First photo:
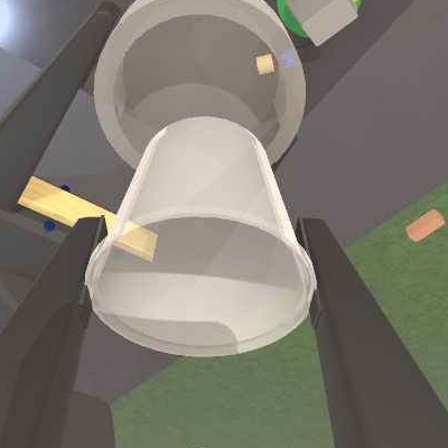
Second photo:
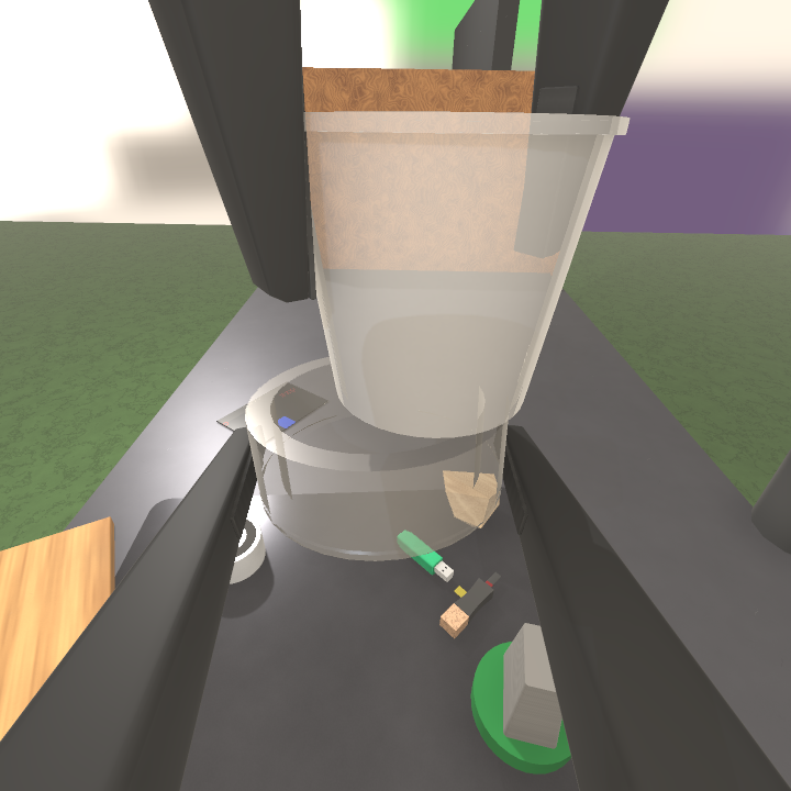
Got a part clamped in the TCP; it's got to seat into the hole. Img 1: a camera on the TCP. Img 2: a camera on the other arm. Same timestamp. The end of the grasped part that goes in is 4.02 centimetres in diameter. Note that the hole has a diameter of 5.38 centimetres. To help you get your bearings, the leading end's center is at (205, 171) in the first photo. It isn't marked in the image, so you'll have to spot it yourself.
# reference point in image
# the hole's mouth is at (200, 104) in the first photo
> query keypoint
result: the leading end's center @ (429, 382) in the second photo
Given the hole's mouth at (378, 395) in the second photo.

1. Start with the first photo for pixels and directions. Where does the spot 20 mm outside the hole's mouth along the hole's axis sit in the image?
(199, 135)
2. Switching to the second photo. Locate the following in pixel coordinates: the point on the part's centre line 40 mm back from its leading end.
(440, 178)
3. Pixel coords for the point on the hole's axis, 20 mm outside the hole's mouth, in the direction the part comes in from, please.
(374, 319)
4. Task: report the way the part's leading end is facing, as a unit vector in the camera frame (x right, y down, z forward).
[-0.01, 0.86, 0.52]
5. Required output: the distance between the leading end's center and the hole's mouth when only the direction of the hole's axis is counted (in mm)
9.6 mm
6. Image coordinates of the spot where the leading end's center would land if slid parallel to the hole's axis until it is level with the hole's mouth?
(428, 421)
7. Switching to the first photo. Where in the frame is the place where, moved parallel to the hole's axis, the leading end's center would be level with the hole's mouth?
(205, 156)
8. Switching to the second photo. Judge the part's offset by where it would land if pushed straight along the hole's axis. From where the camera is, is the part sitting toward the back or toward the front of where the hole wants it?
front
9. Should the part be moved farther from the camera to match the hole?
Yes
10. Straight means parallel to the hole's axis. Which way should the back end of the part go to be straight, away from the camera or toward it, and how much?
Away from the camera, 5 degrees.
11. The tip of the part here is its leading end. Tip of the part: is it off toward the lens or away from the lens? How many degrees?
Away from the lens, 5°
